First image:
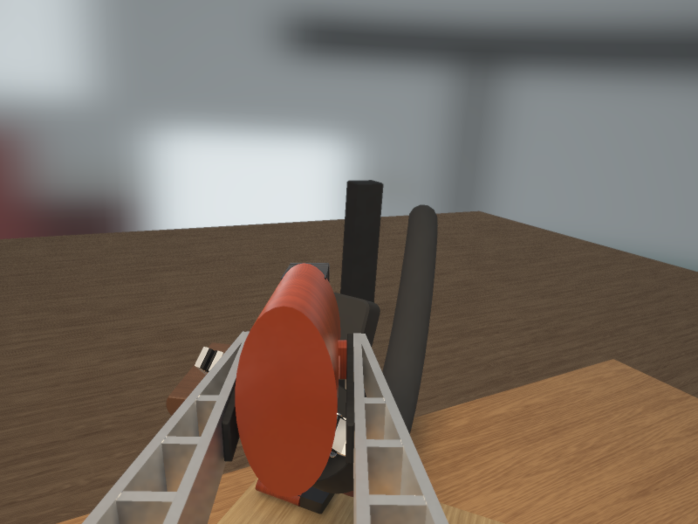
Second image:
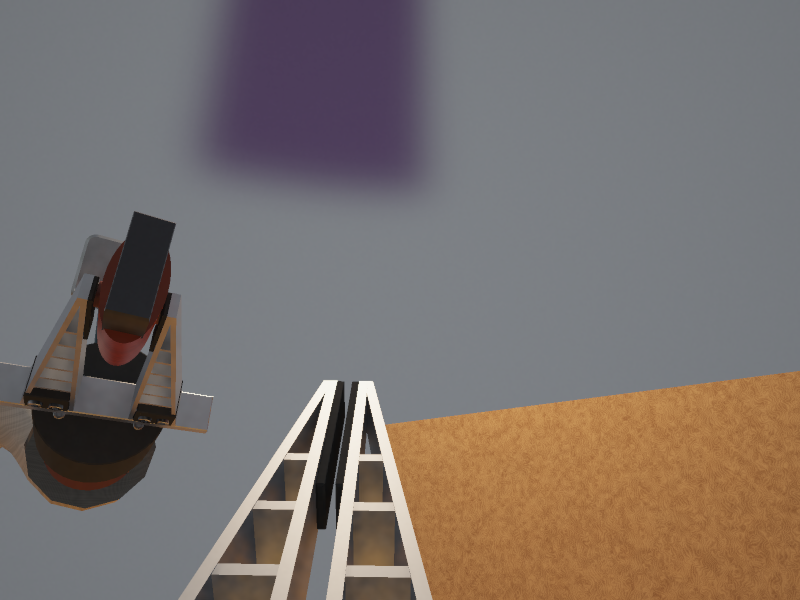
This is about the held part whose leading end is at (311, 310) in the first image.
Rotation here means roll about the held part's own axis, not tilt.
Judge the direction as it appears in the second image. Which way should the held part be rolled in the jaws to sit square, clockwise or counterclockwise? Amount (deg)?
counterclockwise, 2°
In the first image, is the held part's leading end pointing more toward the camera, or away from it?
away
